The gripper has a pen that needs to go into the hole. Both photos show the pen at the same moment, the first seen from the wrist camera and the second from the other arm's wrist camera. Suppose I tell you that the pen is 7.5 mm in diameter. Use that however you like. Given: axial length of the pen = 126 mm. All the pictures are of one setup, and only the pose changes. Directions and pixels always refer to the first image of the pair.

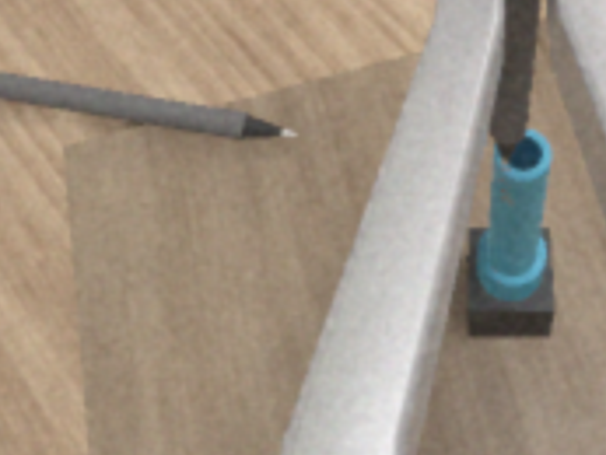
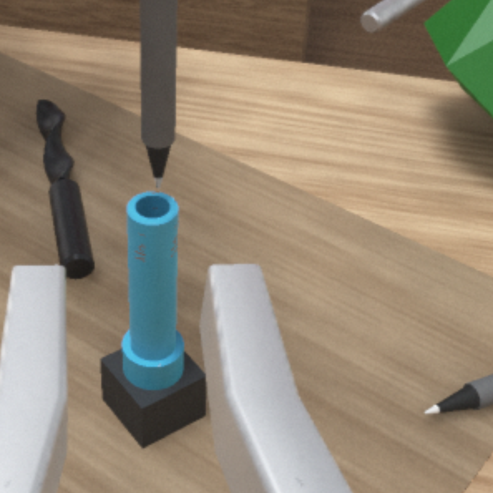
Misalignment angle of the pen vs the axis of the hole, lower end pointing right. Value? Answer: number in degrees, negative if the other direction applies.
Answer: 0
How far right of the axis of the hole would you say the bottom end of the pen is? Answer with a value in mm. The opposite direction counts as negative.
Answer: -3
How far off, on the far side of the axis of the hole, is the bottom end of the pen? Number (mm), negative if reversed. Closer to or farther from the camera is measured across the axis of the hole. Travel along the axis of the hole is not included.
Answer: -4
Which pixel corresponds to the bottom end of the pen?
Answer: [504, 164]

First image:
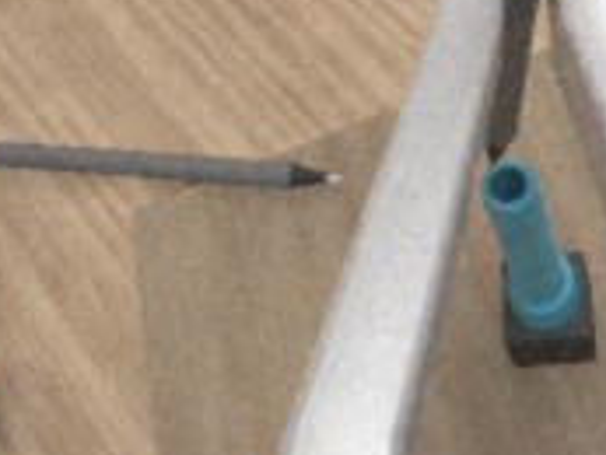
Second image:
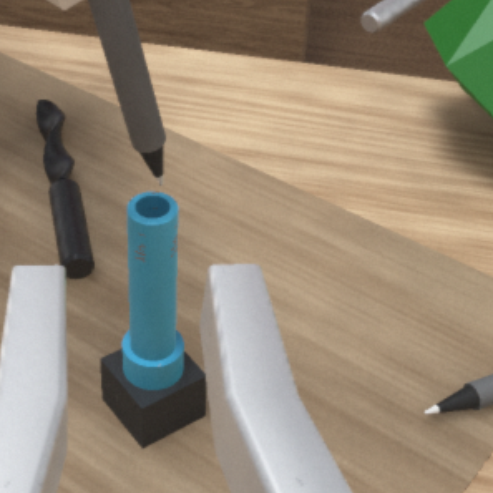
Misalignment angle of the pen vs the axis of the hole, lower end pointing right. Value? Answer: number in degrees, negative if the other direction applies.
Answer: -13
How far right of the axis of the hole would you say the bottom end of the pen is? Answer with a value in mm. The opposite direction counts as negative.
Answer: -2
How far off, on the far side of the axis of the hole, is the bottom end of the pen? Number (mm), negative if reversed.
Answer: 1
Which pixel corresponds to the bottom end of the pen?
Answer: [492, 167]

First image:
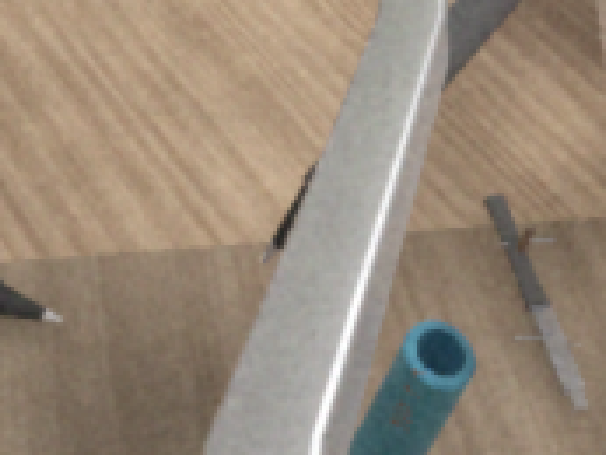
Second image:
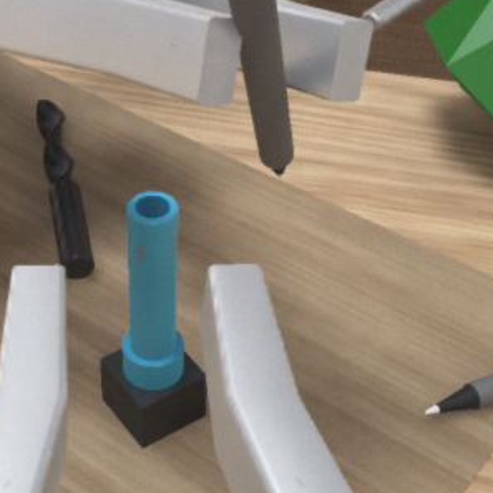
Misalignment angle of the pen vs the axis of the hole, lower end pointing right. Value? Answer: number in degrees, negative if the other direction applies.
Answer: -16
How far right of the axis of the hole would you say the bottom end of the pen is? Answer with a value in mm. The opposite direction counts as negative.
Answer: -30
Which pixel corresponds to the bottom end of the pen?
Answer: [261, 261]
